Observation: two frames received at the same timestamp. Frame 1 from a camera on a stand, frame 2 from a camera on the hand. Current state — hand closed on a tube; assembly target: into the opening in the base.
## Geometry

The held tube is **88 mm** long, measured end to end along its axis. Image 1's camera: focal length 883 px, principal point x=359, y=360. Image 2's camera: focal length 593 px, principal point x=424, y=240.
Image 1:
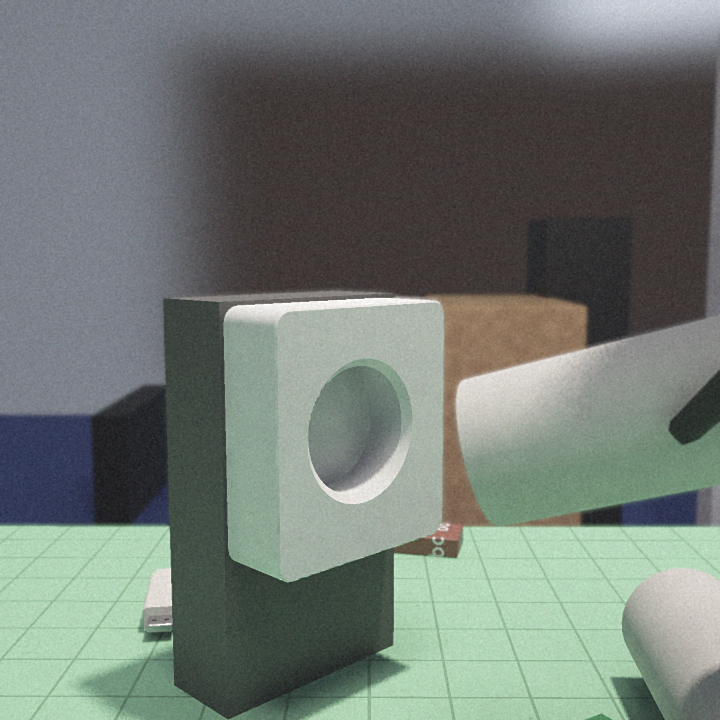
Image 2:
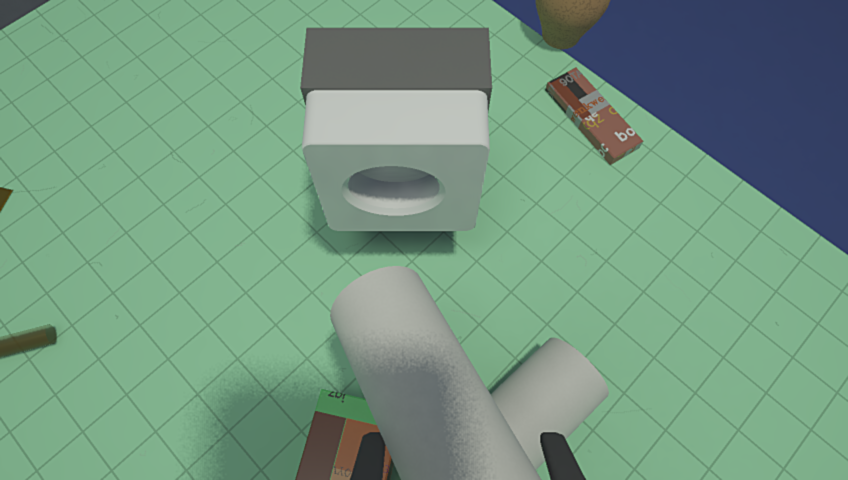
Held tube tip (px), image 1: x=482, y=452
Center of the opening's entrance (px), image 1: x=362, y=431
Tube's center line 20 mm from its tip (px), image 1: x=577, y=431
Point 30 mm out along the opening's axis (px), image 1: x=458, y=450
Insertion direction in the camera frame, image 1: [-0.70, -0.09, 0.71]
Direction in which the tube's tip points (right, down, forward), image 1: [-0.90, 0.25, 0.35]
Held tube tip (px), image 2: x=377, y=301
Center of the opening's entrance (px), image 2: x=393, y=192
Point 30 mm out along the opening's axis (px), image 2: x=391, y=273
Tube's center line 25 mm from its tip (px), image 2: x=409, y=364
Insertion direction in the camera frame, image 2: [0.00, -0.92, 0.40]
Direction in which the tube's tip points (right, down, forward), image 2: [-0.43, -0.67, 0.61]
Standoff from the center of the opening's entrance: 40 mm
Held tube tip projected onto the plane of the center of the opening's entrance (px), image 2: x=380, y=189
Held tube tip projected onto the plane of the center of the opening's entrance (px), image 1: x=350, y=425

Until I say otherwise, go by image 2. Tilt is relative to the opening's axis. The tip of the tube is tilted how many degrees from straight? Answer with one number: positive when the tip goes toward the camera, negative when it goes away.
-20°

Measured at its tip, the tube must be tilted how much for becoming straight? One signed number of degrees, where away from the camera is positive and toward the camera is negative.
-20°

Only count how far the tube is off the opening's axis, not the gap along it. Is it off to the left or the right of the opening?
left

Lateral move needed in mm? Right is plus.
4 mm

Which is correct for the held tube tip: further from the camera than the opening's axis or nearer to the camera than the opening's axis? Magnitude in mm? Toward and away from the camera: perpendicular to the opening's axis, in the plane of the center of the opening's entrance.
2 mm nearer

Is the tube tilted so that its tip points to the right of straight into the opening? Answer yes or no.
no
